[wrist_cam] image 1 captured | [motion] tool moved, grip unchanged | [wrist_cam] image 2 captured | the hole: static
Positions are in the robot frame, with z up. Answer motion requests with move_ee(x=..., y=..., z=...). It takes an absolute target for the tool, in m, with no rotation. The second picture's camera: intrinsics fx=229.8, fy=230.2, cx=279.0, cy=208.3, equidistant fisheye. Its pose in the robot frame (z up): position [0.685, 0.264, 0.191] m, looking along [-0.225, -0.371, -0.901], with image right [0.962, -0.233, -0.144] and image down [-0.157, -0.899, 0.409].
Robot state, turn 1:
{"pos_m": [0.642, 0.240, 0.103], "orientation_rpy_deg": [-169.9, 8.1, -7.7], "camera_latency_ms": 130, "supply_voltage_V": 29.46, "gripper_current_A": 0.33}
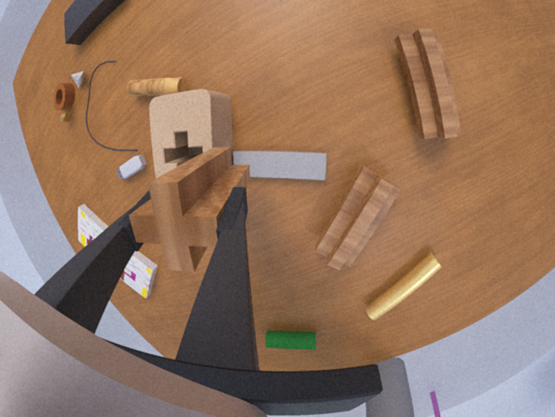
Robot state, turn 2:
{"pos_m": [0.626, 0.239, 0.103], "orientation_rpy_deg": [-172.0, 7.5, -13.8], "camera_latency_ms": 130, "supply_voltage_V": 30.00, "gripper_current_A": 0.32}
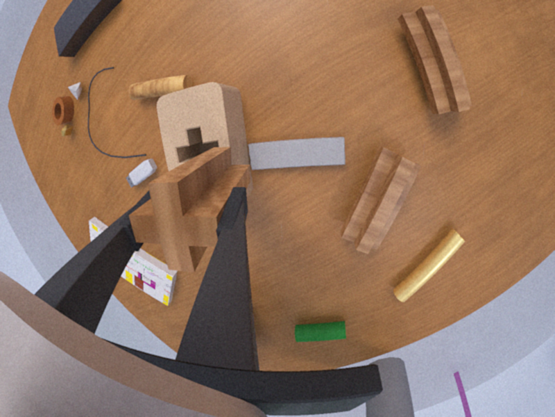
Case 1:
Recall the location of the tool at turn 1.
[0.642, 0.240, 0.103]
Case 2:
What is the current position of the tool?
[0.626, 0.239, 0.103]
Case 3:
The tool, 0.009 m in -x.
move_ee(x=0.617, y=0.239, z=0.103)
